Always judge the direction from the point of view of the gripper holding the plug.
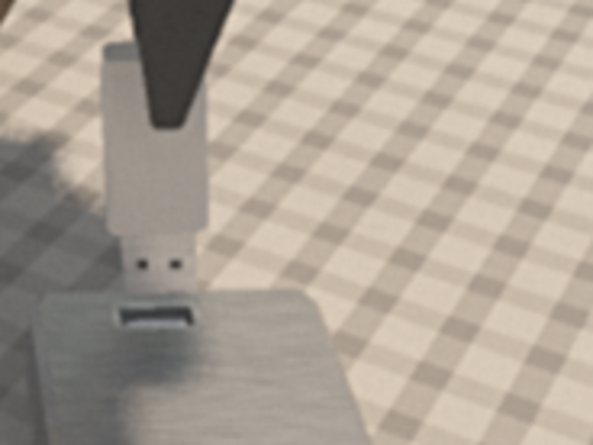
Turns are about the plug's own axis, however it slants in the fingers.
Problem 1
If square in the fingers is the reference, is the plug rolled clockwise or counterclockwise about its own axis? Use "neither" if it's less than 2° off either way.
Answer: Clockwise
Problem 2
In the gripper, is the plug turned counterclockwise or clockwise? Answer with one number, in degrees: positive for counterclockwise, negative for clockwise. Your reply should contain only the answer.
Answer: -6
